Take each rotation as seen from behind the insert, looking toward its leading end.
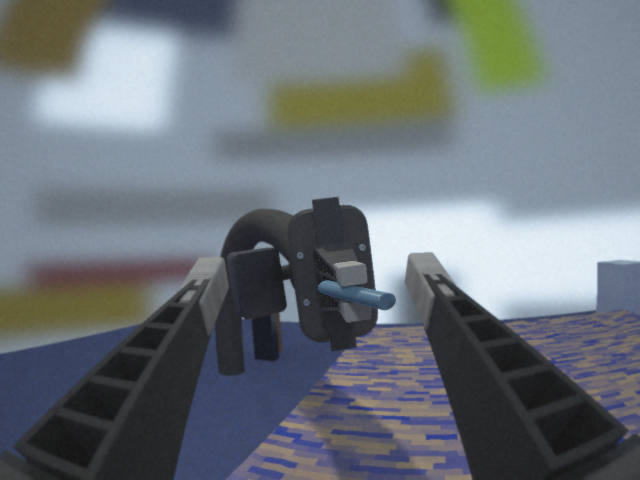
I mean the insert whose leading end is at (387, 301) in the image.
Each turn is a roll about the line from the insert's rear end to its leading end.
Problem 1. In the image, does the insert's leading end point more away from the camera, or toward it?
Toward
